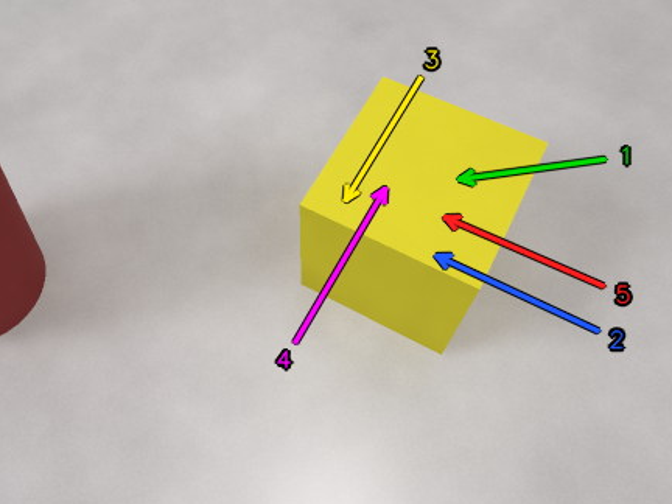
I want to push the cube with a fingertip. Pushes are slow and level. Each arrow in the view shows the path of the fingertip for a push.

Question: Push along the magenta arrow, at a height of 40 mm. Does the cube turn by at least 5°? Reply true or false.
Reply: true
